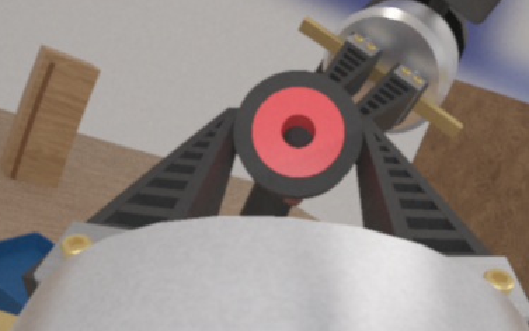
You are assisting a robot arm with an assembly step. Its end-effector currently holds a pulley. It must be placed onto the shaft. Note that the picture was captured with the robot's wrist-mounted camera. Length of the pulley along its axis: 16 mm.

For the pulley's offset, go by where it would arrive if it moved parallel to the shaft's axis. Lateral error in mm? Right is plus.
-1 mm

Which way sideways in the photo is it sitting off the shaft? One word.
left

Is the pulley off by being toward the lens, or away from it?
Toward the lens, 3 mm.

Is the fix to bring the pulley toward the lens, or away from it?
Away from the lens, 3 mm.

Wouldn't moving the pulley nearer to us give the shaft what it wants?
No

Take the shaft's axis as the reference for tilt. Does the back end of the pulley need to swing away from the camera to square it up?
Yes

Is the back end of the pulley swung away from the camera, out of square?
No

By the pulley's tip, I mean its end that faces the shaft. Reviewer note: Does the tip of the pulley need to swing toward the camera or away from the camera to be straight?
The tip needs to swing 6.2° toward the camera.
